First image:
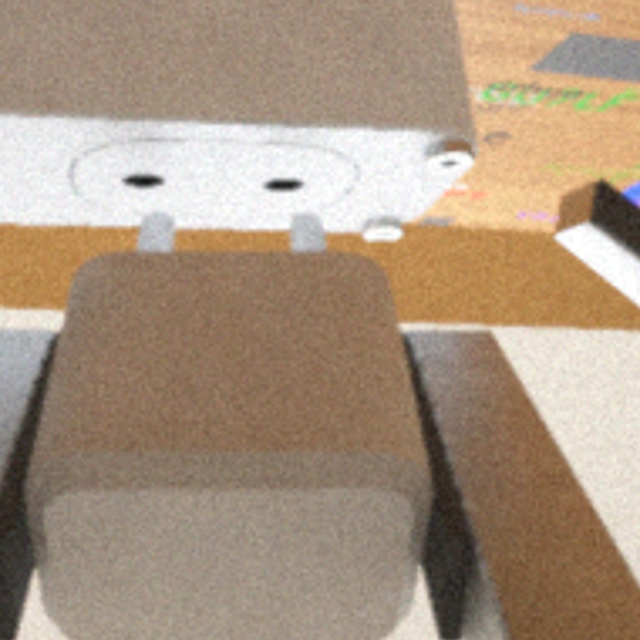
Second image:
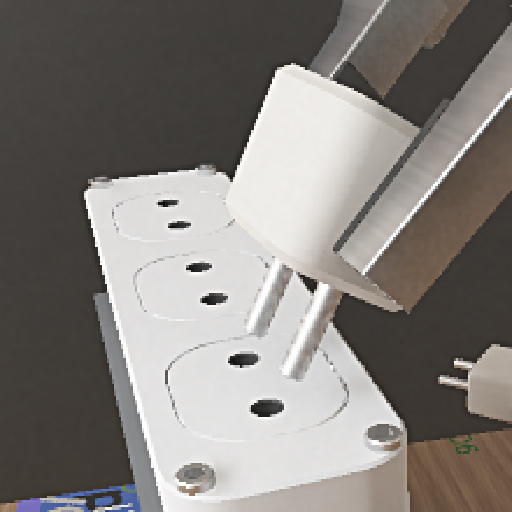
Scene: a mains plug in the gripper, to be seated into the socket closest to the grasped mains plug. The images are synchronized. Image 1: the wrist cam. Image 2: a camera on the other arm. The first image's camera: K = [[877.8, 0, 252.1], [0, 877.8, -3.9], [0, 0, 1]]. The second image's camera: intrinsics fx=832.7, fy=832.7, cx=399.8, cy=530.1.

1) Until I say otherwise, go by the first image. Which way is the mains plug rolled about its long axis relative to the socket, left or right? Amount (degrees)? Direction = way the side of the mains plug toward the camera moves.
Left, 6°
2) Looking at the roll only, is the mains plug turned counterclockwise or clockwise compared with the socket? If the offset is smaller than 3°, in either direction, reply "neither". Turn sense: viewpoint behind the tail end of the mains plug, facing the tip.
Counterclockwise
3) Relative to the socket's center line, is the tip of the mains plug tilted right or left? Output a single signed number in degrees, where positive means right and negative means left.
1
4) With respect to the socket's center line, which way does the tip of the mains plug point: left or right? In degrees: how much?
Right, 1°
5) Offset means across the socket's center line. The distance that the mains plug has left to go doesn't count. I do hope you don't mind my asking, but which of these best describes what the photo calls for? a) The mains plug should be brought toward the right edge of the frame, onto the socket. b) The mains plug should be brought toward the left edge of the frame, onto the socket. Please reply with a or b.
b
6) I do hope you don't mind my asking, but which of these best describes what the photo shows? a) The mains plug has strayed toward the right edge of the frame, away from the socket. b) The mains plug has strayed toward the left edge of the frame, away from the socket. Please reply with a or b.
a
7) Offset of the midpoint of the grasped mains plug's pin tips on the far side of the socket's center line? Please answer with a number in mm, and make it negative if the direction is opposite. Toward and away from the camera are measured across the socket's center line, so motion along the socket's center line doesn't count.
-2.9
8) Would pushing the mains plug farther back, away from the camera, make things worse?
No
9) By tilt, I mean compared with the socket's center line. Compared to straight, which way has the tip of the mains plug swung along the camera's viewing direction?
Away from the camera
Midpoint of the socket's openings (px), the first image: [214, 183]
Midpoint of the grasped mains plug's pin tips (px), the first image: [232, 221]
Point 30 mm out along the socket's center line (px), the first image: [212, 430]
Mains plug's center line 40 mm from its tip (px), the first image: [229, 532]
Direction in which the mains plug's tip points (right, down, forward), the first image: [-0.01, -0.45, 0.89]
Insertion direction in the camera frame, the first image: [-0.02, -0.86, 0.52]
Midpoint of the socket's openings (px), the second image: [255, 382]
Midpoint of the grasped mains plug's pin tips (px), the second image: [270, 354]
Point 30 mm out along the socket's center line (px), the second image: [232, 217]
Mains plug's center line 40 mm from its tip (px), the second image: [369, 133]
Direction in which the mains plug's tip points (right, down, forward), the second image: [-0.45, 0.82, 0.35]
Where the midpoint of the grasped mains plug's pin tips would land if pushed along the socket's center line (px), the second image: [274, 384]
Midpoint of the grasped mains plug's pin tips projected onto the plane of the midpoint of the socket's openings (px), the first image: [232, 175]
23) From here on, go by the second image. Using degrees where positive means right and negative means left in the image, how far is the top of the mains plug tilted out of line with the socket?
30°
